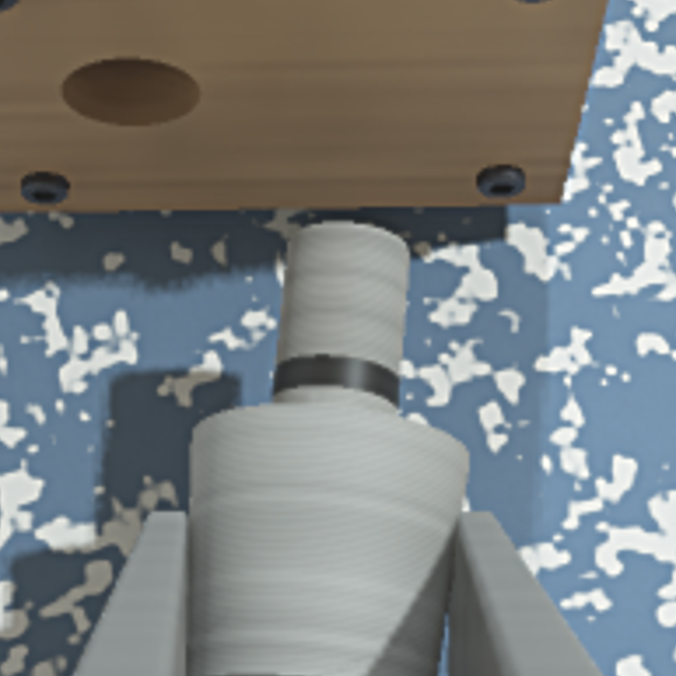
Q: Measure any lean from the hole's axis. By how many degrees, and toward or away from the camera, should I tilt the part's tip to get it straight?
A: 2 degrees, away from the camera.
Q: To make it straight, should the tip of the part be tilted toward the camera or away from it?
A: The tip should be tilted 2° away from the camera.
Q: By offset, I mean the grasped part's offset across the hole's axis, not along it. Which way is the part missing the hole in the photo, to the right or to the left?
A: It's missing it to the right.
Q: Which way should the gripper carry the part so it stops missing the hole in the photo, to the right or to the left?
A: It should carry it to the left.
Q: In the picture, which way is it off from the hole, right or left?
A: right
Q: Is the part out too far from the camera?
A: Yes
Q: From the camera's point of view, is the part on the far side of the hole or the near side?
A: The far side
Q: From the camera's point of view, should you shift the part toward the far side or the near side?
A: The near side
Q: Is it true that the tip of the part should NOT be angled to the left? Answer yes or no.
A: no
